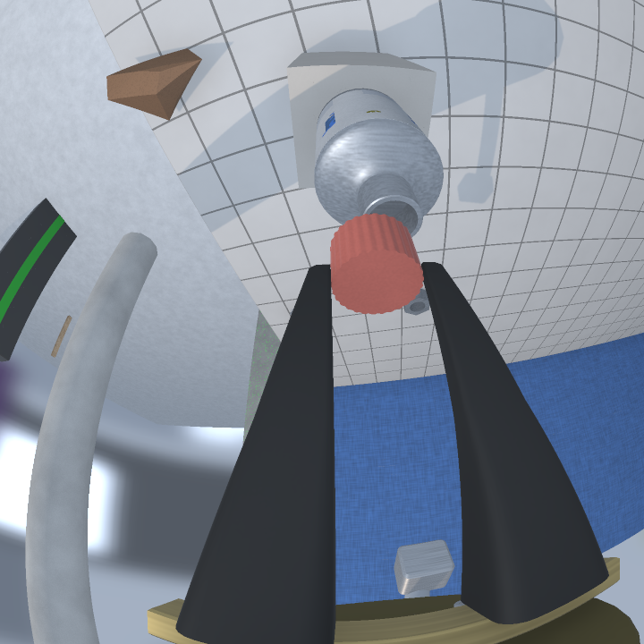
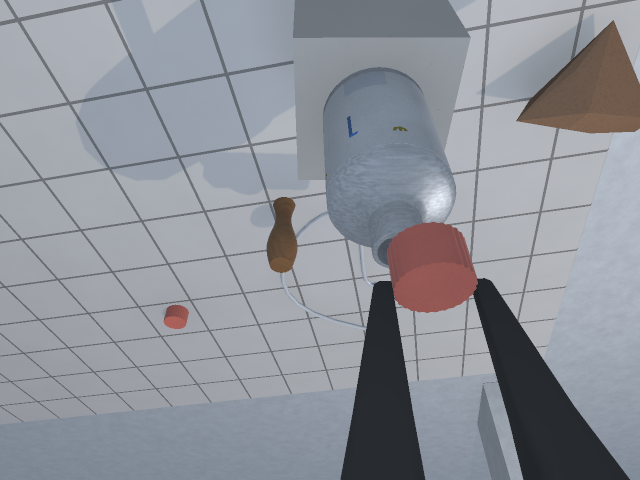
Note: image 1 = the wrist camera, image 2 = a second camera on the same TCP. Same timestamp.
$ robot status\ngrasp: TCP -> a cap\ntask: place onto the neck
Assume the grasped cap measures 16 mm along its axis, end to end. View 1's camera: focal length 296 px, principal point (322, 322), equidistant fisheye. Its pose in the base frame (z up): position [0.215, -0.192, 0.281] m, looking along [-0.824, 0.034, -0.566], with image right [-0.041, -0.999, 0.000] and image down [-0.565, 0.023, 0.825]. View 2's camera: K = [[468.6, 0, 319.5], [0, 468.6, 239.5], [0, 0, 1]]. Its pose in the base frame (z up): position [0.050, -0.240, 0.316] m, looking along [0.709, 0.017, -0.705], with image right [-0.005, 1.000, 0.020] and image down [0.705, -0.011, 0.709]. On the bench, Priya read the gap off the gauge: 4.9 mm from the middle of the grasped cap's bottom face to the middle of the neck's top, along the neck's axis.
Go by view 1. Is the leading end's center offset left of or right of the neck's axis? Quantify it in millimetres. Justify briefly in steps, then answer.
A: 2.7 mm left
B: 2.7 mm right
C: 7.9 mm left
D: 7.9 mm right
Leading end at (371, 247), neck at (392, 222)
Gap along the axis ≈ 4.9 mm
Pushed straight on, it lands at (369, 237)
Its miss has a component of 26.1 px left
Scale that way ≈ 3.29 px/mm
Offset = 26.1 / 3.29 = 7.9 mm
Final answer: C

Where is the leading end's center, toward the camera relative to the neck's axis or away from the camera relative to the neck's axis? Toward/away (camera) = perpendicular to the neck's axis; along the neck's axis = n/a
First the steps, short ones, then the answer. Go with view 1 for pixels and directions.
View 1: leading end at (371, 247), neck at (392, 222)
View 2: leading end at (425, 249), neck at (400, 251)
Let g be the gap along the axis, d the offset away from view 1's camera, and s the offset to the right in view 1
s ≈ -7.9 mm
In view 1 it looks 5.7 mm out along the axis: 0.62 g + 0.79 d + 0.06 s = 5.7
In view 2 it looks 0.9 mm out along the axis: 0.74 g - 0.67 d + 0.01 s = 0.9
Solving: g = 4.9 mm, d = 4.0 mm
Final answer: Away

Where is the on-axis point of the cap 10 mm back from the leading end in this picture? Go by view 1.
(375, 270)

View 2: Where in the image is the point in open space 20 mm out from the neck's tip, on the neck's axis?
(409, 299)

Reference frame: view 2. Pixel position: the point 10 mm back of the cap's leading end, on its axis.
(431, 274)

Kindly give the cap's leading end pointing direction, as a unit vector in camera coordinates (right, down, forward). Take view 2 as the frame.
[-0.02, -0.73, 0.68]

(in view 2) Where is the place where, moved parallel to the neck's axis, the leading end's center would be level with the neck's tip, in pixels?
(423, 238)

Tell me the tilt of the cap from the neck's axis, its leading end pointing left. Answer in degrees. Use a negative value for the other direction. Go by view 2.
-1
